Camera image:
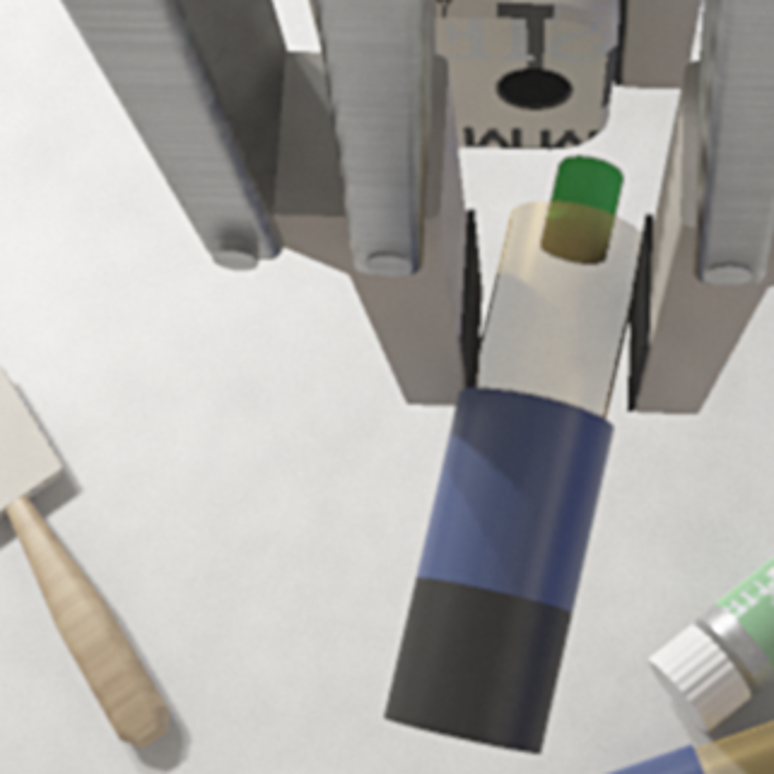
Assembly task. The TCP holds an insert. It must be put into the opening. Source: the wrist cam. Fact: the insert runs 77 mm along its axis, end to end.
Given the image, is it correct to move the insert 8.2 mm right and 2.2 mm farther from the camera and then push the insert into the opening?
No. That move goes the wrong way. Swing the insert's tail end 10.4° right and 5.7° closer to the camera, pivoting on its tip. Move the insert 8.2 mm left and 2.2 mm farther from the camera. Then push it straight in.
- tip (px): (591, 169)
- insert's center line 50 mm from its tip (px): (508, 534)
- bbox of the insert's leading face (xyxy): [560, 154, 623, 183]
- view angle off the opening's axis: 59.4°
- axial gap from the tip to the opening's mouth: 12.6 mm
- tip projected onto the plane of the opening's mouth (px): (595, 82)
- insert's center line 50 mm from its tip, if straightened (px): (577, 537)
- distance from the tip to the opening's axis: 8.5 mm
